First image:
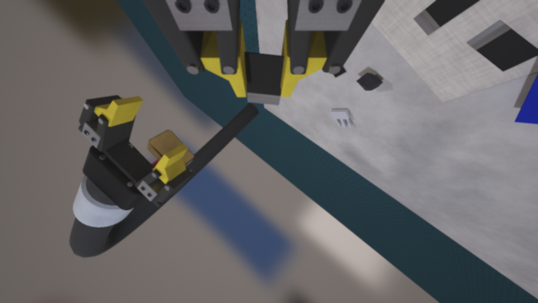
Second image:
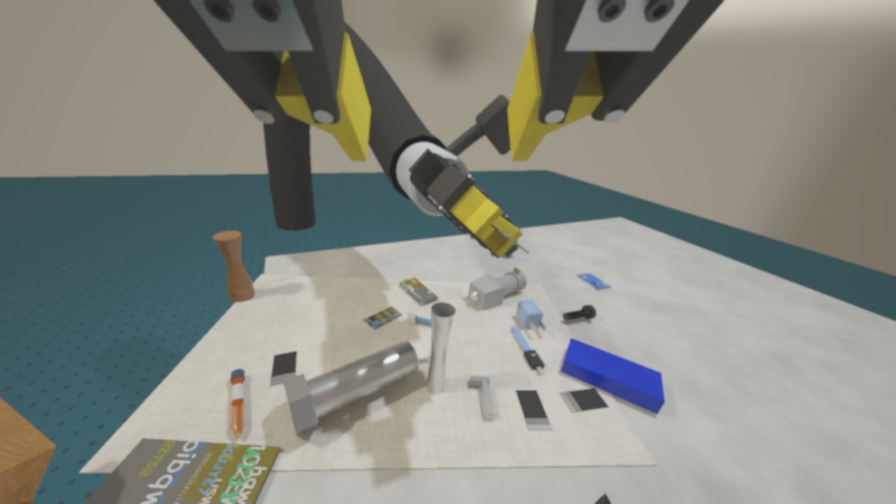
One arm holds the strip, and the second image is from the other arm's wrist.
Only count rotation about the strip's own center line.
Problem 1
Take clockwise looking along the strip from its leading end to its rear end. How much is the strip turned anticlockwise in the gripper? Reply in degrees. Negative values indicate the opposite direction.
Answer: 6
